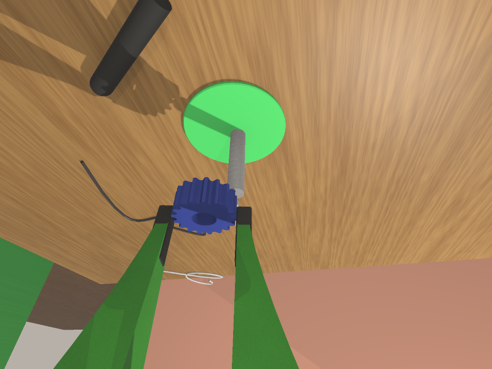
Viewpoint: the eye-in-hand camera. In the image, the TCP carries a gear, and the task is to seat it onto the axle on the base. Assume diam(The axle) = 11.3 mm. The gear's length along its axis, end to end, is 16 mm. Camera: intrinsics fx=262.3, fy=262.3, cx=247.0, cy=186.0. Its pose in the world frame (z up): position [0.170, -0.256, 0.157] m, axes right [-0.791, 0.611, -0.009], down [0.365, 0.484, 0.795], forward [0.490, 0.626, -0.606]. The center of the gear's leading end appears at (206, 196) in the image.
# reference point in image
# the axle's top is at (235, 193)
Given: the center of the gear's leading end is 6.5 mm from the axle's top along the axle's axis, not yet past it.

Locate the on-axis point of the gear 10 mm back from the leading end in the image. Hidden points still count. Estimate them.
(205, 210)
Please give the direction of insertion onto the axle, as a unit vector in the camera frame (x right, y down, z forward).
[0.01, -0.80, 0.61]
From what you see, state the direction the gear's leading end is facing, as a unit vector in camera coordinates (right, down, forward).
[0.00, -0.79, 0.61]
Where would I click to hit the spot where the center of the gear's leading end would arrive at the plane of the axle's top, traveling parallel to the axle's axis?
(207, 187)
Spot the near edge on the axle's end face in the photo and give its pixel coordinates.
(236, 188)
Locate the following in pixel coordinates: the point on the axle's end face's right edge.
(244, 194)
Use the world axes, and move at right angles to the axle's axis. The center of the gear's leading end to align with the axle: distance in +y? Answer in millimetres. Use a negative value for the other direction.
15.0
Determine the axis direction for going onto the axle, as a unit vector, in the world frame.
[0.00, 0.00, -1.00]
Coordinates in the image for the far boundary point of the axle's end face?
(234, 198)
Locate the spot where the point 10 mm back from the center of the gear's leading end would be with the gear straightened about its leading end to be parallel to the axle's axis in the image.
(205, 210)
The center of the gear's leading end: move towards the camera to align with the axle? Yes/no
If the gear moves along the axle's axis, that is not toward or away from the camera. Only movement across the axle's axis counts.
No
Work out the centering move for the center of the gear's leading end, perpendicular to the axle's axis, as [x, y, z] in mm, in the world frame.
[-9.6, 15.0, 0.0]
